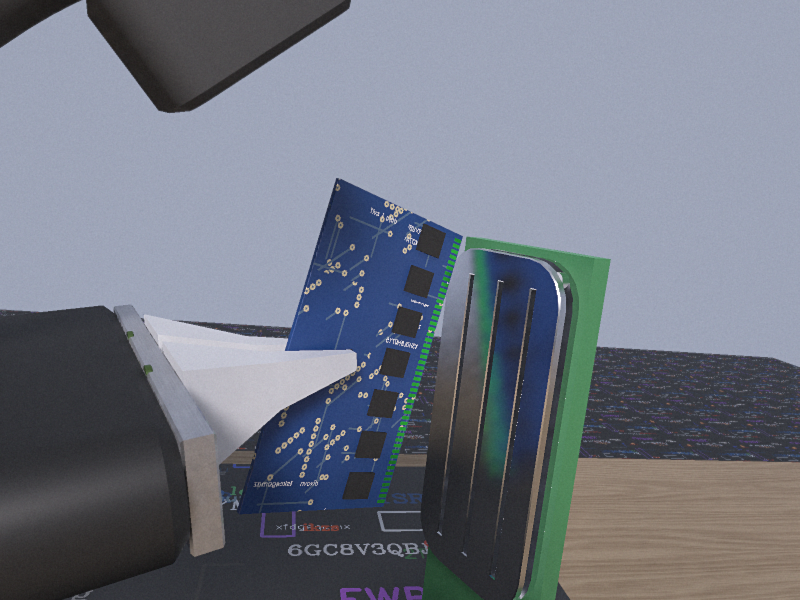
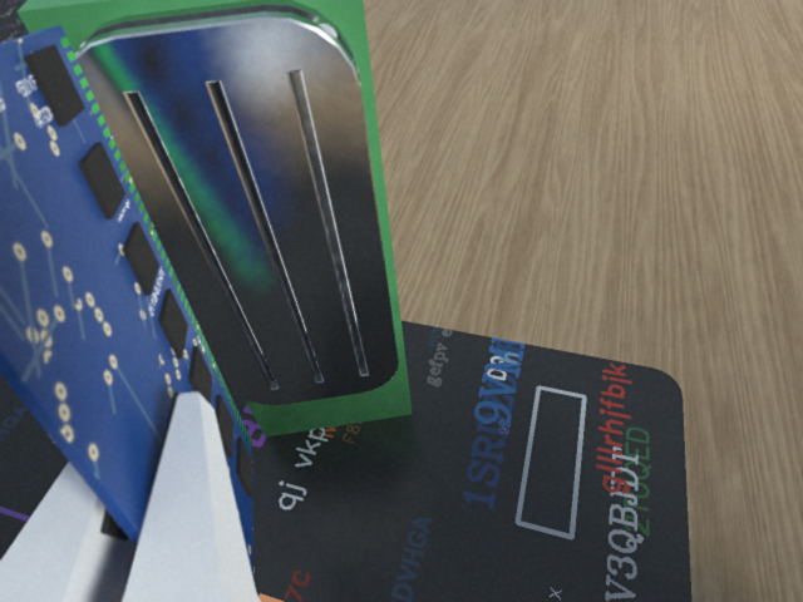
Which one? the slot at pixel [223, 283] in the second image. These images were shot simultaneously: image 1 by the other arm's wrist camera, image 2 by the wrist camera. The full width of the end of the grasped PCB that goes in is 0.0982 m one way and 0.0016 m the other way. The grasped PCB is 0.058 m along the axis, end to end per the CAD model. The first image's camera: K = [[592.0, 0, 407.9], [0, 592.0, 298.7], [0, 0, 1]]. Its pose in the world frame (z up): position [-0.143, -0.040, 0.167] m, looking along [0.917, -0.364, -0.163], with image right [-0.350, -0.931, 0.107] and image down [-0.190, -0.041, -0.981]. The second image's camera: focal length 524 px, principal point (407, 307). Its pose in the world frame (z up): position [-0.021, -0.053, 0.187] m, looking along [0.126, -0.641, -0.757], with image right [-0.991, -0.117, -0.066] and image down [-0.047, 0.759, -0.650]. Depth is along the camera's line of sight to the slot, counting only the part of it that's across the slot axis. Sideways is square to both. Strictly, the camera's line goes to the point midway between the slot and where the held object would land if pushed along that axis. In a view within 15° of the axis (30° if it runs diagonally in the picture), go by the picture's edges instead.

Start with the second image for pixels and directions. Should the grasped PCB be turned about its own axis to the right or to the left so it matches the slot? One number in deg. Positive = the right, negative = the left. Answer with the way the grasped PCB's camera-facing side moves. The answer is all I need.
1
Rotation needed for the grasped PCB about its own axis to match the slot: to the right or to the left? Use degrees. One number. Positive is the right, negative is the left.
1
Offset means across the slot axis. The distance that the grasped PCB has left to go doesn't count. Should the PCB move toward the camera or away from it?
away
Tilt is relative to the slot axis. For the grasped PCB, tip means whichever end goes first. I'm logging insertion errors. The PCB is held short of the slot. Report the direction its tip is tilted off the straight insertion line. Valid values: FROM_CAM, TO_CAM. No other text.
FROM_CAM
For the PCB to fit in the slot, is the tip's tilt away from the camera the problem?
Yes
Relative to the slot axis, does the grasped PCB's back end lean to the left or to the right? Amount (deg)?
Right, 1°
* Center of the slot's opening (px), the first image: (454, 408)
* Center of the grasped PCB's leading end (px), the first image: (422, 370)
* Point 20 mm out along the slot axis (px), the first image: (410, 415)
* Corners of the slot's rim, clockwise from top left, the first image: (469, 280), (472, 281), (441, 528), (438, 526)
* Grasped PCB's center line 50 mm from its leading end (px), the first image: (308, 348)
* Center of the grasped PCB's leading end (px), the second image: (177, 287)
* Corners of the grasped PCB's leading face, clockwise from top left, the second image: (59, 44), (69, 42), (249, 434), (243, 436)
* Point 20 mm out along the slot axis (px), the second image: (215, 347)
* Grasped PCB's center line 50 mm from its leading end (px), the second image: (137, 477)
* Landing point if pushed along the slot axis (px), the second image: (186, 241)
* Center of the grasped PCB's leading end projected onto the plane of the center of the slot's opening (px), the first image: (453, 367)
